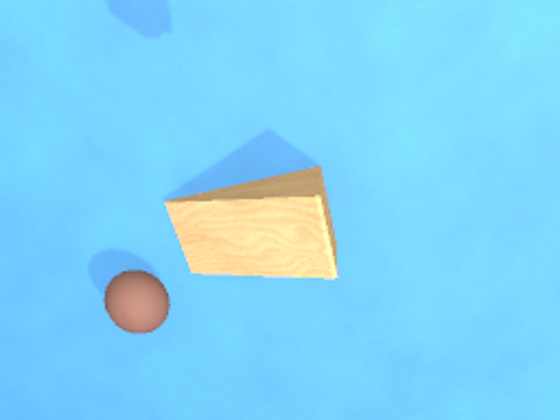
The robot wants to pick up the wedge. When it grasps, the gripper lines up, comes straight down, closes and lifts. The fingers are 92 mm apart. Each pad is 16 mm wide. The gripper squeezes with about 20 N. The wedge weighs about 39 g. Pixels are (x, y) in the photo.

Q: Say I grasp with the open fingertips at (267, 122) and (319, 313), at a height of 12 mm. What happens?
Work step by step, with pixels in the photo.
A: Way in: clear.
The fingers overlap it by 28 mm from their tips.
Width at the pads: 36 mm
Once gripped, the pads press on it head-on.
Weight: about 39 g
Center of mass: (272, 227), 10 mm horizontally from the middle of where it's gripped
The pads can hold that.
Answer: It's held firmly, and lifts cleanly.
